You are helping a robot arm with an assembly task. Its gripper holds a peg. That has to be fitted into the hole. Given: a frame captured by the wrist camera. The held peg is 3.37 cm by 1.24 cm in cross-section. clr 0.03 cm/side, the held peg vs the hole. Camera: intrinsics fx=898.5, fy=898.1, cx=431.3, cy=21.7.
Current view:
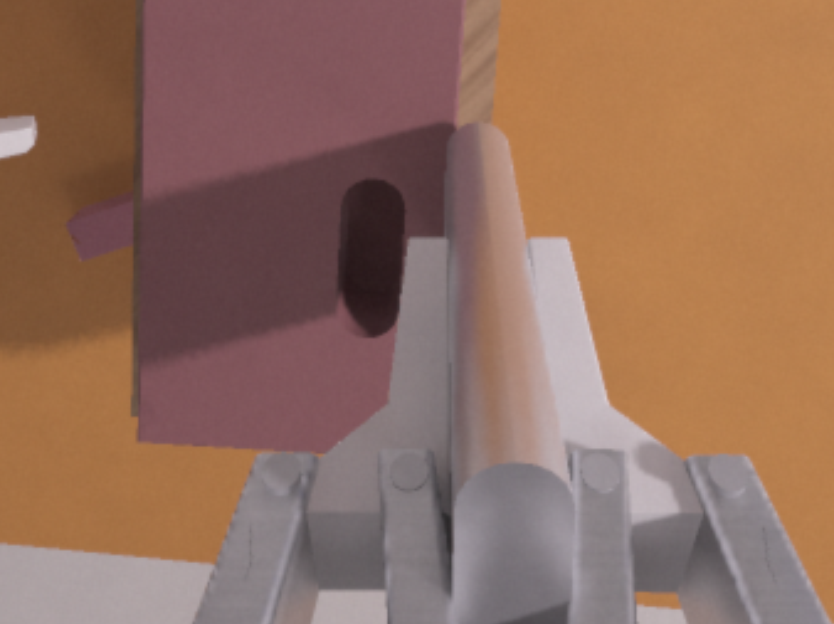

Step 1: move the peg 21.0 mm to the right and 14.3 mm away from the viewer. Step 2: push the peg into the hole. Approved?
No. That move goes the wrong way. Swing the peg's tail end 7 degrees toward the viewer, pivoting on its tip. Roll it 4 degrees clockwise, as seen from its tail end. Move the peg 21.0 mm to the left and 14.3 mm away from the viewer. Then slide it straight in.
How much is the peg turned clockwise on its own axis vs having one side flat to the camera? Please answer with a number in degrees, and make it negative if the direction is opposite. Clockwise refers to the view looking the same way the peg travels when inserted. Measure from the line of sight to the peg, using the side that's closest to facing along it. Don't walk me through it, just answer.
5
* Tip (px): (477, 200)
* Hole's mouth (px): (370, 259)
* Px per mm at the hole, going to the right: 4.9
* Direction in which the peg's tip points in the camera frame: [0.01, -0.28, 0.96]
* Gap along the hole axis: 2.3 mm
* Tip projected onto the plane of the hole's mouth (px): (476, 196)
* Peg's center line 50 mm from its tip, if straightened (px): (492, 323)
